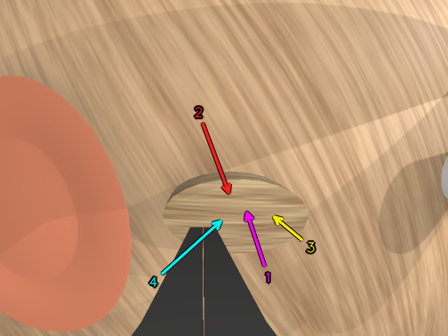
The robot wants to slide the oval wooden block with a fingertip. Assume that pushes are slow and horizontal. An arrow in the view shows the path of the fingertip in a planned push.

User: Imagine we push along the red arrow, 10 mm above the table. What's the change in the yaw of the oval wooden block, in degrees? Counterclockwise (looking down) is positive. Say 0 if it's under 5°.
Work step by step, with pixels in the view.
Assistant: The push goes from (202, 123) to (228, 192).
In the view, it goes mostly down.
The center of mass is at (235, 210).
The push's line passes through the center of mass.
Pushing down, through the center of mass, slides it with almost no turn.
Answer: 0
